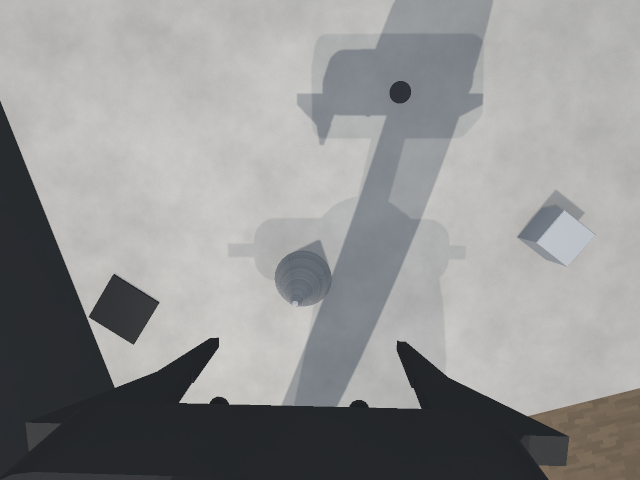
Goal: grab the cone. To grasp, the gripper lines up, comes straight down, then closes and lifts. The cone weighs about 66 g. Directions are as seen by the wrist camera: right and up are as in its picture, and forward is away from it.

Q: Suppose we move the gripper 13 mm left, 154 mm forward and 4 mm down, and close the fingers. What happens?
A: It's held firmly, and lifts cleanly.

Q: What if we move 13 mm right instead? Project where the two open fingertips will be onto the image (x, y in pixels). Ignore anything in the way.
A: (250, 342) and (428, 345)

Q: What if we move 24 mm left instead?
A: (162, 342) and (339, 345)
